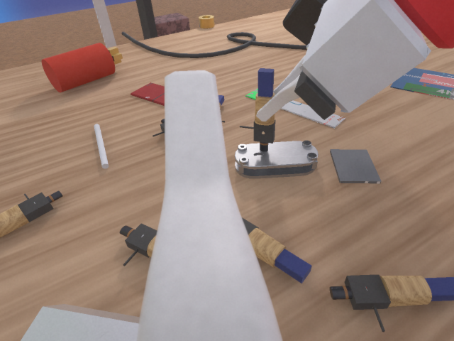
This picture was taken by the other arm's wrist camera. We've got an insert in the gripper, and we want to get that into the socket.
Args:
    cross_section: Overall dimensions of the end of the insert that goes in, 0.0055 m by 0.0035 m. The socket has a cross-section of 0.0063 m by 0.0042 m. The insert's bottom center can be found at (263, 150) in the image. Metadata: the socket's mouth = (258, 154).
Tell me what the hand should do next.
Swing the insert's rear end 3° toward the camera, pivoting on its bottom. Turn it 20° counterclockwise, as seen from its rear end. Move the insert 3.4 mm left and 4.3 mm toward the camera. Then push it straight in.
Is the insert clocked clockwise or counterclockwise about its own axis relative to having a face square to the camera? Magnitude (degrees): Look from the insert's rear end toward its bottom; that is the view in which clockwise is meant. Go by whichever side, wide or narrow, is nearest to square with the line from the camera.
Unclear from this view: somewhere between 46° clockwise and 2° clockwise. A closer look or another angle would help.
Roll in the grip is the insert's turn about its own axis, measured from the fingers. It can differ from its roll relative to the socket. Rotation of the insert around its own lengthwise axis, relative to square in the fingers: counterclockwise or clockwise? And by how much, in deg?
Unclear from this view: probably between 19° clockwise and 26° counterclockwise. A closer look or another angle would help.
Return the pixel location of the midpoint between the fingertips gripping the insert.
(262, 112)
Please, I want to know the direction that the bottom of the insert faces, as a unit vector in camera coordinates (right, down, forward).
[0.05, 0.79, 0.61]
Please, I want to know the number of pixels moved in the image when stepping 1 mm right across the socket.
1.6
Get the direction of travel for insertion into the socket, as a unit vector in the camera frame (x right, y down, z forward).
[0.05, 0.76, 0.65]
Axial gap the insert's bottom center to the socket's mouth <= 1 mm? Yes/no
Yes
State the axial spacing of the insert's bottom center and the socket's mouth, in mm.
0.2 mm
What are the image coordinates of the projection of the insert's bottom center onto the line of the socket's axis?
(258, 154)
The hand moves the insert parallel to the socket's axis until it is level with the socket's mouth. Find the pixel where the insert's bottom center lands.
(263, 150)
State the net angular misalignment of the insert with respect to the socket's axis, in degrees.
3°
